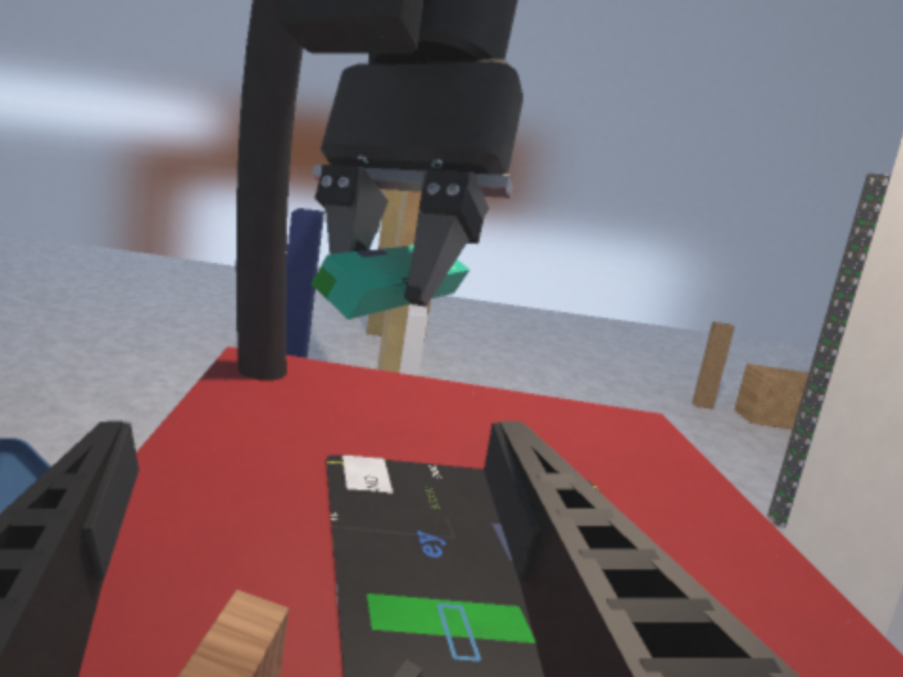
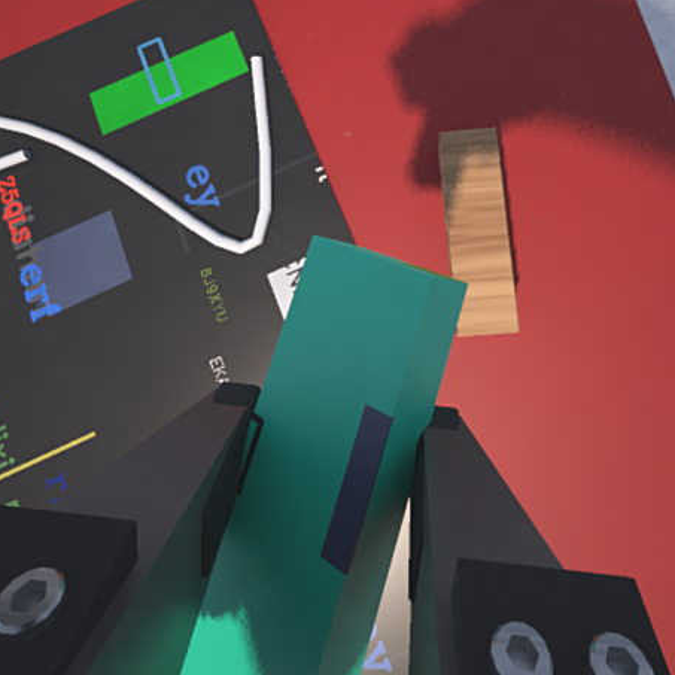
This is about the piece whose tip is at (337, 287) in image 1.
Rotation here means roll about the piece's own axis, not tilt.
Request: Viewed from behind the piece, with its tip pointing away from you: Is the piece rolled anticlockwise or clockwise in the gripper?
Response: anticlockwise
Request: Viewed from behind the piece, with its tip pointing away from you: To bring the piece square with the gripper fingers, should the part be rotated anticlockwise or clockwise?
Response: clockwise
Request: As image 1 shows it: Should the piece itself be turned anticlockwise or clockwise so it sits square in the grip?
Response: anticlockwise
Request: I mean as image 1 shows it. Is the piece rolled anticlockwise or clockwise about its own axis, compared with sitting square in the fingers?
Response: clockwise
